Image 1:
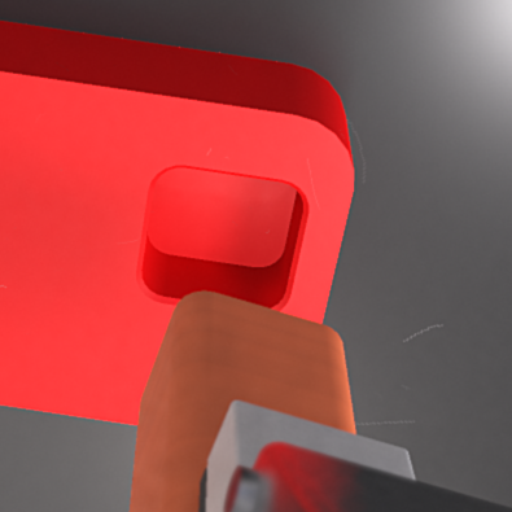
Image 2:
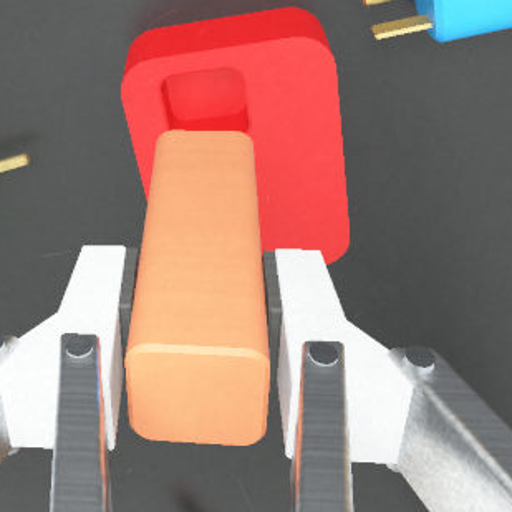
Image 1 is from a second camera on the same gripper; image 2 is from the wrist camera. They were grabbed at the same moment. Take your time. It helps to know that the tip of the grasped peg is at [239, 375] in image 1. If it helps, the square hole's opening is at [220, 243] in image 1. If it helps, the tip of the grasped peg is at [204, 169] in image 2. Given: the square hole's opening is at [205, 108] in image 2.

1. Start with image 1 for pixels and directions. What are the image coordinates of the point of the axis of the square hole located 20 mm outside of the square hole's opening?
[217, 306]
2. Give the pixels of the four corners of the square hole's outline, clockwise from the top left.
[157, 166], [308, 188], [281, 316], [137, 295]
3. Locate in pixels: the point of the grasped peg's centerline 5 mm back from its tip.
[239, 395]
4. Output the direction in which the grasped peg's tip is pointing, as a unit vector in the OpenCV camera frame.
[0.06, -0.48, 0.87]
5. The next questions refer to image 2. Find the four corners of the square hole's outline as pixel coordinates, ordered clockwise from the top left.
[157, 79], [240, 67], [251, 137], [172, 147]
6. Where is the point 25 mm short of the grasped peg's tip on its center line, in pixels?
[202, 230]
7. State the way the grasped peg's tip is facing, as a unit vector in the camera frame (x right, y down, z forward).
[0.10, -0.49, 0.87]
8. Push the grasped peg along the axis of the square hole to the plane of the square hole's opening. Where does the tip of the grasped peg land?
[203, 98]
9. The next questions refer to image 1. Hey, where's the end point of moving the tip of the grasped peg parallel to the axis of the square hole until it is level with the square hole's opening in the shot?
[241, 247]
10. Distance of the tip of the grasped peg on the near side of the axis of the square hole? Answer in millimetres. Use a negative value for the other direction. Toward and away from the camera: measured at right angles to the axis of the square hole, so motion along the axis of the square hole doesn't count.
-0.6
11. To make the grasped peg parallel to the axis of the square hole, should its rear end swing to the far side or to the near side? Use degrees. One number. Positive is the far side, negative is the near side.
+1.1
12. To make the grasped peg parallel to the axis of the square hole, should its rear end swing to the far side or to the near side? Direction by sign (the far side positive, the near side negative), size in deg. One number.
+1.1
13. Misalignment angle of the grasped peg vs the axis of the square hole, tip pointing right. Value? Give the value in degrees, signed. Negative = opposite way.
-1.1
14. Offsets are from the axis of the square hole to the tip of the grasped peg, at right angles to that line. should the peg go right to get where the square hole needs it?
no
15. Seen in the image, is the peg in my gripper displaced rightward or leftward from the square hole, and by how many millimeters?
Rightward, 3.5 mm
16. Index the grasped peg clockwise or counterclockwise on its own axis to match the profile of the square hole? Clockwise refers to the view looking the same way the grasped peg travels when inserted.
Counterclockwise
